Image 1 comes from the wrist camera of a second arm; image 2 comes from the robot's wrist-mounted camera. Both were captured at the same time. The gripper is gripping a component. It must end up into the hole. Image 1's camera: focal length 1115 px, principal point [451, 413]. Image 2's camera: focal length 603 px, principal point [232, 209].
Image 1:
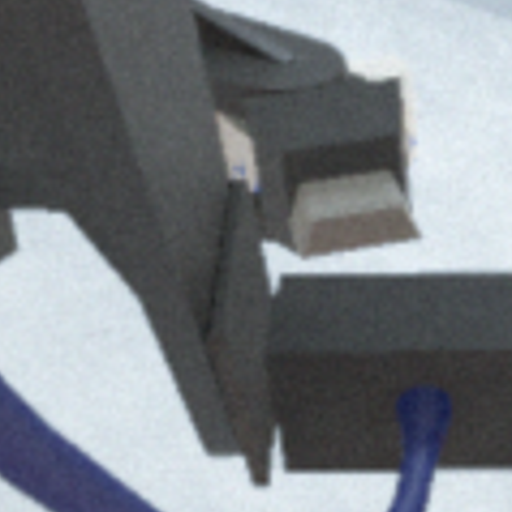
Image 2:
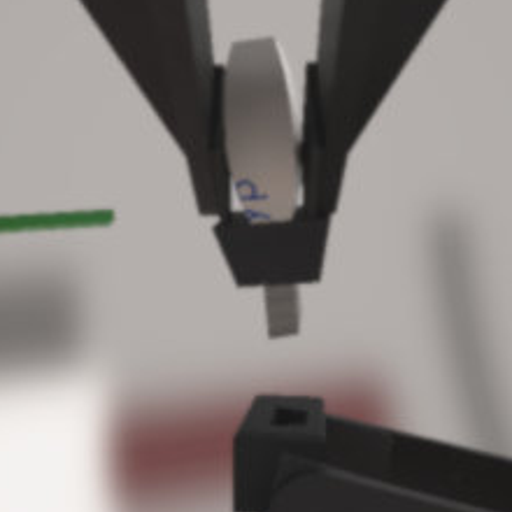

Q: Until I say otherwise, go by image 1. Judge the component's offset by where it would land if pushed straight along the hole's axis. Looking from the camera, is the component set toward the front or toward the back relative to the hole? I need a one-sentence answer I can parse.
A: It is set toward the back.

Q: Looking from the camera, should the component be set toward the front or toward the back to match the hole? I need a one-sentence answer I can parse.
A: It should be set toward the front.

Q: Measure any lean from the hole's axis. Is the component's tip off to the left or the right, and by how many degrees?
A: The right, 13.4°

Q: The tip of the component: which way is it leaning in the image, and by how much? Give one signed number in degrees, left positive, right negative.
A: -13.4°

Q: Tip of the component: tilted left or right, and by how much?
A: Right by 13.4°

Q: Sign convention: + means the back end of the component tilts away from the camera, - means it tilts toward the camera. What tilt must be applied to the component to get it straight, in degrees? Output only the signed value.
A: -6.5

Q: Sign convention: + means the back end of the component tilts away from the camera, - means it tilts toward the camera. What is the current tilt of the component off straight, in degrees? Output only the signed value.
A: +6.5

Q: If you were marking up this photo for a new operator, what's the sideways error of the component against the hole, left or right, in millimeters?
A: Left, 9.3 mm
